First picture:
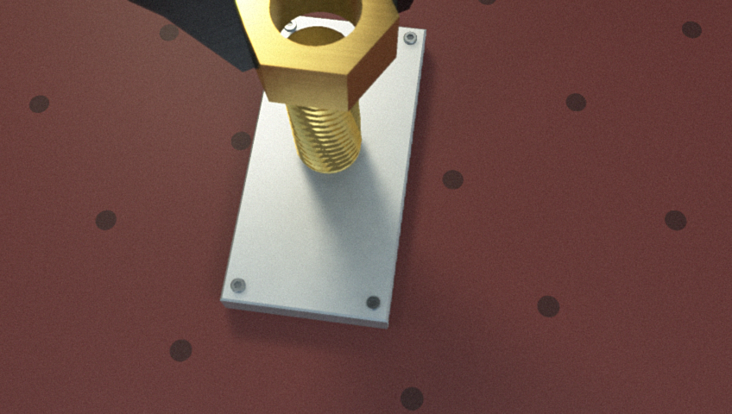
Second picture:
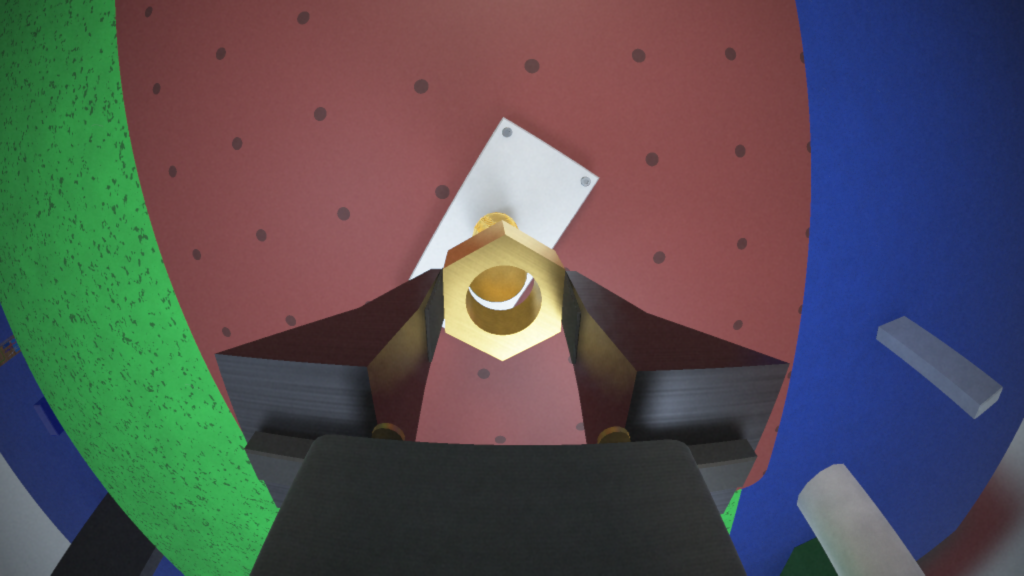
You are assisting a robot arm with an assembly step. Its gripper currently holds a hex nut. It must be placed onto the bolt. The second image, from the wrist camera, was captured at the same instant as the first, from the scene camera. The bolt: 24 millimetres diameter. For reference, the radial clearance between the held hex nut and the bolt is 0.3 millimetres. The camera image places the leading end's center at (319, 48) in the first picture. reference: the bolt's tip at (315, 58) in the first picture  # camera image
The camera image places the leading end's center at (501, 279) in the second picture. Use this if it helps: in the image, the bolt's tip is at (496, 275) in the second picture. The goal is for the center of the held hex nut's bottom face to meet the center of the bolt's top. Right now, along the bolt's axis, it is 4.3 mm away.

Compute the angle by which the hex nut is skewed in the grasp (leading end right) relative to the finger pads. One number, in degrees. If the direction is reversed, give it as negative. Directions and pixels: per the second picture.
-3
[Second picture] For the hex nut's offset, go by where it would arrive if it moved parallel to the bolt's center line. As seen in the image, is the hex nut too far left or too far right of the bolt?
Too far right
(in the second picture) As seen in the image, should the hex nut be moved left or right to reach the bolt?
Left
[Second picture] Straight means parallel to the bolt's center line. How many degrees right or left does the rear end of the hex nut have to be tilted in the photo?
2° left.
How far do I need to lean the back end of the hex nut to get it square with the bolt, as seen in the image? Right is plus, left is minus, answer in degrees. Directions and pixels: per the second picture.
-2°
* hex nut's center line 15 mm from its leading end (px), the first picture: (316, 18)
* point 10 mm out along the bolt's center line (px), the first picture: (312, 40)
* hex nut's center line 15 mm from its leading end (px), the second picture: (503, 295)
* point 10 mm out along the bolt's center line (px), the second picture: (496, 285)
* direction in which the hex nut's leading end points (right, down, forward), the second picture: [-0.07, -0.37, 0.93]
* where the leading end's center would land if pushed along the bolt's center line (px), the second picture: (500, 275)
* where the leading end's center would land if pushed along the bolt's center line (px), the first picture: (320, 56)
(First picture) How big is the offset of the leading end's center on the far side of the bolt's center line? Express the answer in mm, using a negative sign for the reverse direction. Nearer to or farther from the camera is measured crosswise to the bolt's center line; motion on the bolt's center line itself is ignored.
1
